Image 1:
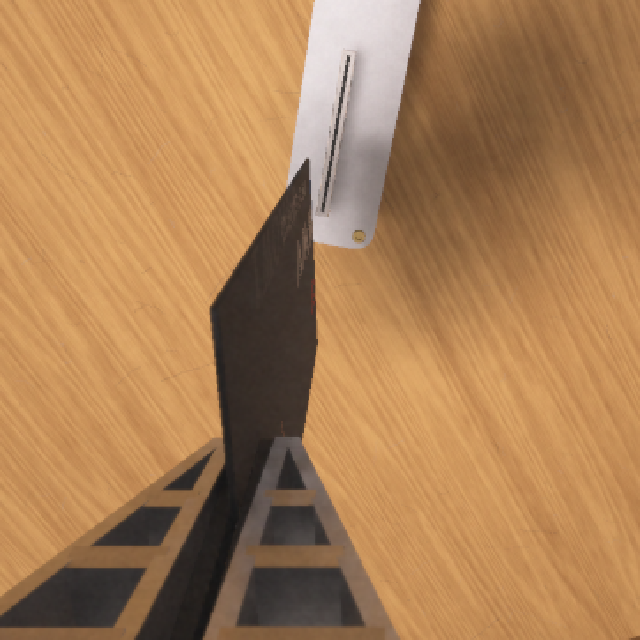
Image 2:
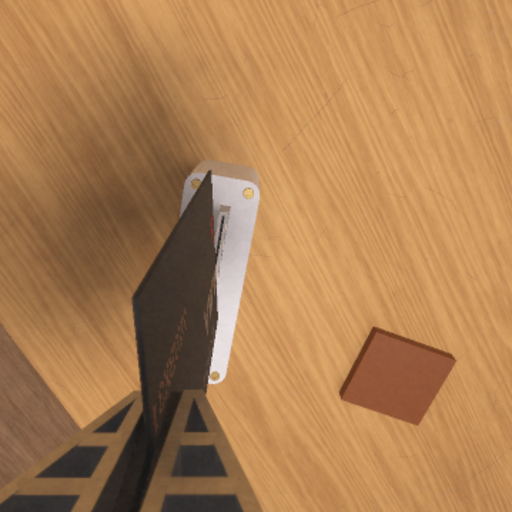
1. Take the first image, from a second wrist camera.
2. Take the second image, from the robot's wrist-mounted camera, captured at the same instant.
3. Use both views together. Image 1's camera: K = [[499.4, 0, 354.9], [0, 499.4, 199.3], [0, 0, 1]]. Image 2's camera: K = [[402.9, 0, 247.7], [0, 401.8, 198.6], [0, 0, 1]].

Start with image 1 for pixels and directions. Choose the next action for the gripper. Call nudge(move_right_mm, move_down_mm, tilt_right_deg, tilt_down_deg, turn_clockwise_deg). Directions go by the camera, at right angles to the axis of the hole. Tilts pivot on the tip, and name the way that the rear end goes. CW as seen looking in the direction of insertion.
nudge(4.4, -27.4, 0, 0, 11)
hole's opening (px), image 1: [335, 136]
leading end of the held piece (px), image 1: [312, 255]
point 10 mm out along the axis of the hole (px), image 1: [333, 140]
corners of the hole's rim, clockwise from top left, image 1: [346, 58], [350, 58], [324, 209], [321, 209]
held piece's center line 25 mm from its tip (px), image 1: [301, 294]
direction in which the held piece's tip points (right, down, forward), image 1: [0.01, -0.25, 0.97]
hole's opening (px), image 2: [214, 271]
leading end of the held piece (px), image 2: [213, 247]
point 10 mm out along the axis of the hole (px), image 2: [211, 281]
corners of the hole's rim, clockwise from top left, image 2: [221, 217], [224, 218], [206, 321], [204, 321]
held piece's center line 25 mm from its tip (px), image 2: [205, 280]
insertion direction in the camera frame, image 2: [0.01, -0.25, 0.97]
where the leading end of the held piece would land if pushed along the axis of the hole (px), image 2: [222, 214]
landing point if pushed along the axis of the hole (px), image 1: [323, 214]
